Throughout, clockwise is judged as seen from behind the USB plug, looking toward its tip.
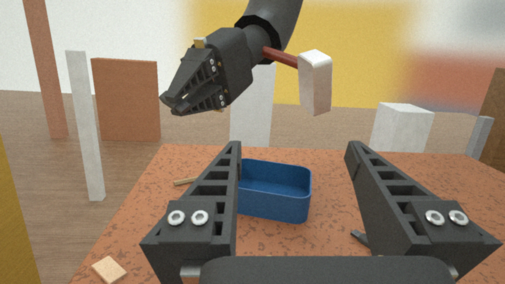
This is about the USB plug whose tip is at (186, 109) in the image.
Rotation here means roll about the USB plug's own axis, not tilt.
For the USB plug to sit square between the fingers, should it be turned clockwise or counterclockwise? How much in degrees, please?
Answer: 15° counterclockwise
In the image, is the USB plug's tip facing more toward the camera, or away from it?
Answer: Toward
